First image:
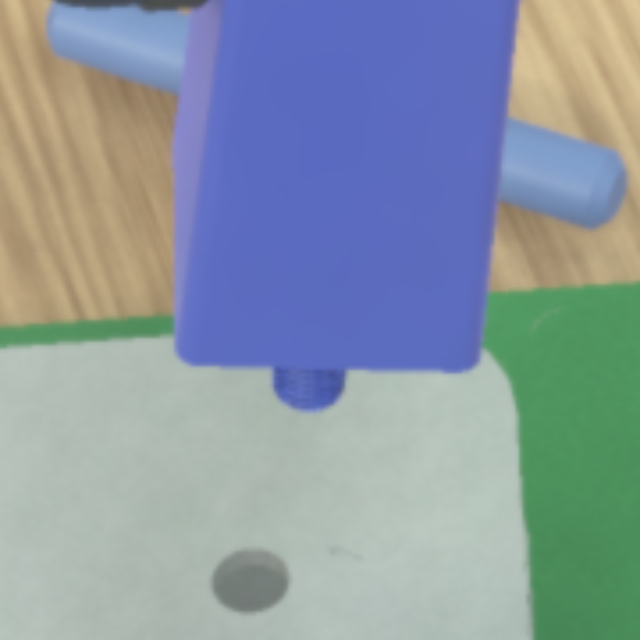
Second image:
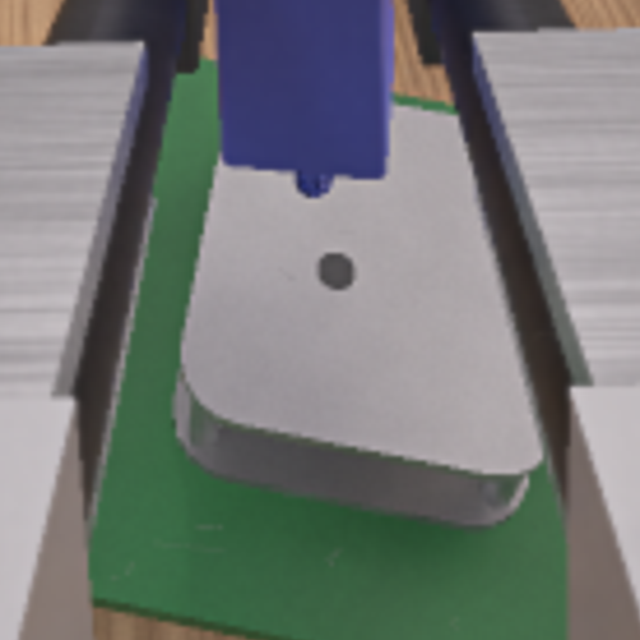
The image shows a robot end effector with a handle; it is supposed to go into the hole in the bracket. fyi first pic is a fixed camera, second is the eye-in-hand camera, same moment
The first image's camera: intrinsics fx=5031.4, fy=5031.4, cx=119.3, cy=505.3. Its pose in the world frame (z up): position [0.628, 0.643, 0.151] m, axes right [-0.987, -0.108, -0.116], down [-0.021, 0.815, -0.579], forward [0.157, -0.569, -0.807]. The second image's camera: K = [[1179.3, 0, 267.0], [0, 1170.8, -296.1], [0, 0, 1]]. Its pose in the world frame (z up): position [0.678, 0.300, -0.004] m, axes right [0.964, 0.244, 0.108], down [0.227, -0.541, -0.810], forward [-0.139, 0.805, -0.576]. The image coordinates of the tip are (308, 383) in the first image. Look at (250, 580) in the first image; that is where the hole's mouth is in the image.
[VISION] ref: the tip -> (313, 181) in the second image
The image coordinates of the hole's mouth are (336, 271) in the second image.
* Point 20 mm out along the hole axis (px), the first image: (227, 439)
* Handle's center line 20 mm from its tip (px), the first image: (327, 230)
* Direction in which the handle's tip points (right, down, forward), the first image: [-0.04, 0.56, 0.83]
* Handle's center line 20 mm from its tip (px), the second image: (310, 95)
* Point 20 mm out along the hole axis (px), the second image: (354, 203)
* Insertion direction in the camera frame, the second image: [-0.11, 0.81, 0.58]
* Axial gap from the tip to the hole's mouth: 25 mm
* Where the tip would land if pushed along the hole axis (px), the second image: (293, 269)
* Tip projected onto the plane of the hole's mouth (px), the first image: (333, 564)
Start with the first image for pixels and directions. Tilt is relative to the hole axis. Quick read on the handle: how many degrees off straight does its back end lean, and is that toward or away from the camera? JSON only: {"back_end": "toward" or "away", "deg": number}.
{"back_end": "toward", "deg": 3}
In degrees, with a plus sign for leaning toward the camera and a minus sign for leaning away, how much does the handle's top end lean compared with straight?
+3°
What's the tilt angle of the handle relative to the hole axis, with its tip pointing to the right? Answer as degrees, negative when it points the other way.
-9
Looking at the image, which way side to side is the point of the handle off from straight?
Left
